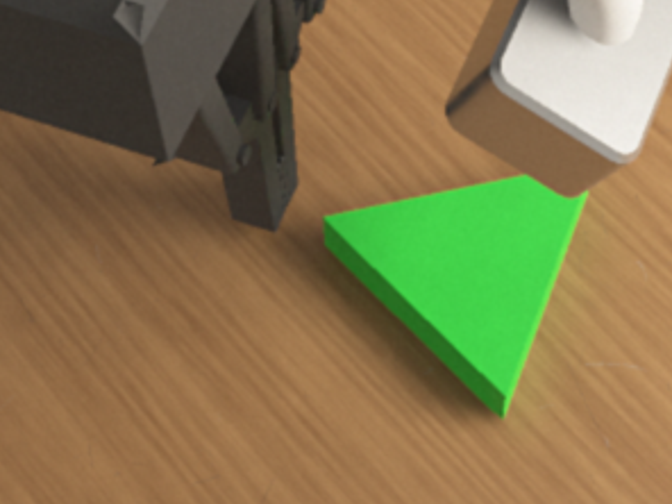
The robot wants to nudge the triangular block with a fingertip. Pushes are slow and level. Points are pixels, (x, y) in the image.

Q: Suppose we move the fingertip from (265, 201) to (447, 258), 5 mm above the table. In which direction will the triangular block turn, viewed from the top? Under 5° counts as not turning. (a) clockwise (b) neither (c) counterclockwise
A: c
